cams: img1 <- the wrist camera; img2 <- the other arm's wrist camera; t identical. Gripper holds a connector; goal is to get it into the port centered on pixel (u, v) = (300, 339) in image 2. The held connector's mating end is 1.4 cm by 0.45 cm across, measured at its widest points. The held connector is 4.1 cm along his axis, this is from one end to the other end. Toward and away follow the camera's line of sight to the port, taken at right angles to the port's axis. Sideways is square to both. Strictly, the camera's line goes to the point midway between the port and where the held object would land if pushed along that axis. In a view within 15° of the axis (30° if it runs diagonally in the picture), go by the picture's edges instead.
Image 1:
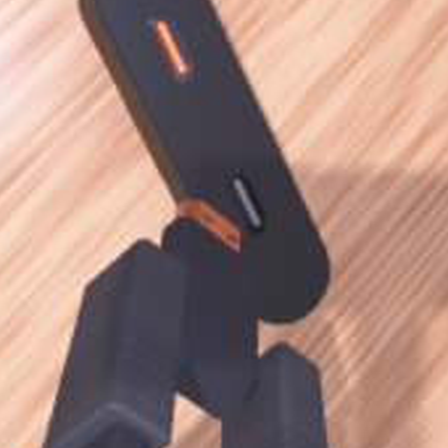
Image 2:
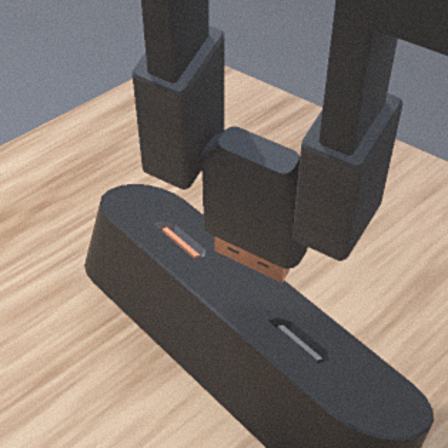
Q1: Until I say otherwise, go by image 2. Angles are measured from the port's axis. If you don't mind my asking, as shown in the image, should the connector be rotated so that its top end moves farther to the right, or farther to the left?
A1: Its top end should move 5.8° farther to the right.

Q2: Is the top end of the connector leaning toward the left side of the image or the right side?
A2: Left side
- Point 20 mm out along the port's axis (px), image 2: (331, 260)

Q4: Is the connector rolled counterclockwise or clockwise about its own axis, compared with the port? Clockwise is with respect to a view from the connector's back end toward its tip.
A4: Counterclockwise

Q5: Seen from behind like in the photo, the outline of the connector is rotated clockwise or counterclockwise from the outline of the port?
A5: counterclockwise
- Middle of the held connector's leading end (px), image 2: (253, 258)

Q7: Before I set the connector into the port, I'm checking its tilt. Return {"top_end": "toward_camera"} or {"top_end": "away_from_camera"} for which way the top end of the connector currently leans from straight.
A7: {"top_end": "toward_camera"}

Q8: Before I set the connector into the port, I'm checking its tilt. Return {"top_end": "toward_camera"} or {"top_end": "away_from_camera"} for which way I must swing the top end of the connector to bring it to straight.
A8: {"top_end": "away_from_camera"}
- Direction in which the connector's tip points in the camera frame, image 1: [-0.02, -0.46, 0.89]
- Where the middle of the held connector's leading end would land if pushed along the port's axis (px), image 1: (181, 206)
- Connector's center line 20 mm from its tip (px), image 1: (207, 293)
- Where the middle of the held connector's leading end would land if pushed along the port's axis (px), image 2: (228, 333)
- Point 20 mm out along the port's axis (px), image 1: (286, 218)
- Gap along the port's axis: 19.1 mm
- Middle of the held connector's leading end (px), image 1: (212, 221)

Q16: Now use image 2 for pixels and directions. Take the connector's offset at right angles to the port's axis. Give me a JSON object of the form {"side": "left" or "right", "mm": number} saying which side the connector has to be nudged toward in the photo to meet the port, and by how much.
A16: {"side": "right", "mm": 13.3}

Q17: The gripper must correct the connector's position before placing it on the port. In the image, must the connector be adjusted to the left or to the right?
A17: To the right
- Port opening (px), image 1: (248, 203)
